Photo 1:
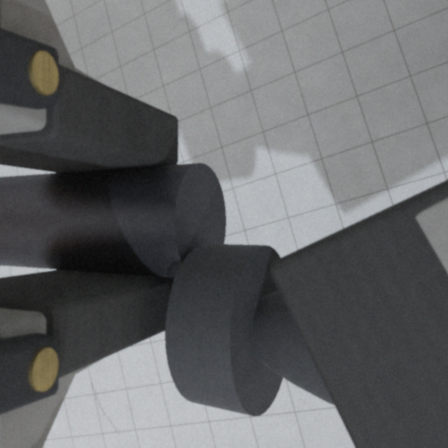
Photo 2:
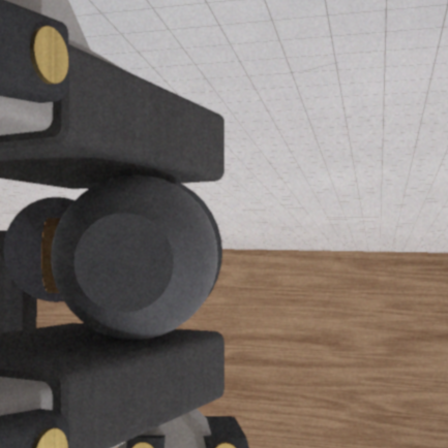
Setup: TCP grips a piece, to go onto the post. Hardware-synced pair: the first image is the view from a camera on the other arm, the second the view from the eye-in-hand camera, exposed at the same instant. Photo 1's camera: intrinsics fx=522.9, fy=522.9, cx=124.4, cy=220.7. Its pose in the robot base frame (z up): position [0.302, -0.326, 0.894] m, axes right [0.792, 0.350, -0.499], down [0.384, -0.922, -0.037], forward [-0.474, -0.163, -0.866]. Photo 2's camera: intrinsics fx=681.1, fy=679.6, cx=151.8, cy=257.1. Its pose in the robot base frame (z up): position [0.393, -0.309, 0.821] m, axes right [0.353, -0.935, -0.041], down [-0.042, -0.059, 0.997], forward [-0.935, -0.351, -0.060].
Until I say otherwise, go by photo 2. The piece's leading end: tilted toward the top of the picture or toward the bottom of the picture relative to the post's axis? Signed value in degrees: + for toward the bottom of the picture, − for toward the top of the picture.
-1

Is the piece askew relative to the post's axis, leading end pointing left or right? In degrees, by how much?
0 degrees

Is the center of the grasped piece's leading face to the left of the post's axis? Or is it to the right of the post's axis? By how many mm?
Right, 16.5 mm

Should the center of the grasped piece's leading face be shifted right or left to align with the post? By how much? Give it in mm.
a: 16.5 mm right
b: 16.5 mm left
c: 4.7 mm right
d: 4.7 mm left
b

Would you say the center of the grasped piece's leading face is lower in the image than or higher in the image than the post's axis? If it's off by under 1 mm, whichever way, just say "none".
none
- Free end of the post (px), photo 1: (202, 221)
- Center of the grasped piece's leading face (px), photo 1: (204, 321)
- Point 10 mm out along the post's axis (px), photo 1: (261, 221)
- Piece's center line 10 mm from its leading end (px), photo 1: (263, 328)
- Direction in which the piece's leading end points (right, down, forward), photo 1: [-0.82, 0.00, 0.58]
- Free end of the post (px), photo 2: (56, 249)
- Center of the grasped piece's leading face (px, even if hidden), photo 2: (147, 250)
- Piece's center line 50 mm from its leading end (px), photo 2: (127, 261)
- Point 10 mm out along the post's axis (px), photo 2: (45, 249)
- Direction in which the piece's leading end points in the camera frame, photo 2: [0.03, -0.03, 1.00]
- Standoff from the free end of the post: 0.3 mm
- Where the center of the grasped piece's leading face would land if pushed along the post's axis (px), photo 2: (147, 250)
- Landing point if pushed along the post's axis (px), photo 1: (202, 321)
